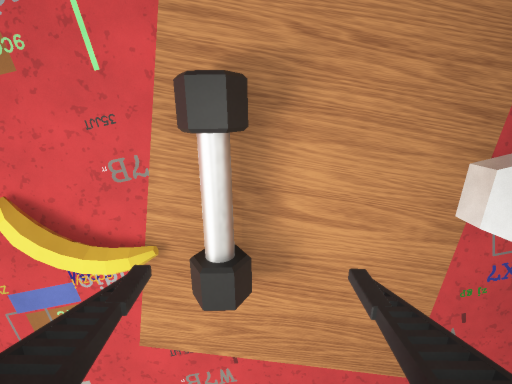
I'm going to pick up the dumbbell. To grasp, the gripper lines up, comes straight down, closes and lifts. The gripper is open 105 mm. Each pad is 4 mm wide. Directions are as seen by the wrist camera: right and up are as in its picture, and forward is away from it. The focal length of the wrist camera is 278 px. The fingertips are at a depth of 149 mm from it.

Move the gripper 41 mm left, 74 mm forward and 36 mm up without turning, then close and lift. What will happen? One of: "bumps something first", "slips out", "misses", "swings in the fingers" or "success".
success

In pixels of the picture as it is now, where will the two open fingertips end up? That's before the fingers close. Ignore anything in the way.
[134, 198] and [266, 201]

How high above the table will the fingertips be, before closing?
17 mm

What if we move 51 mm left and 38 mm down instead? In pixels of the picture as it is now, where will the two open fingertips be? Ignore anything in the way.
[56, 342] and [253, 345]

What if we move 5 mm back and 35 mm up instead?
[148, 204] and [351, 209]
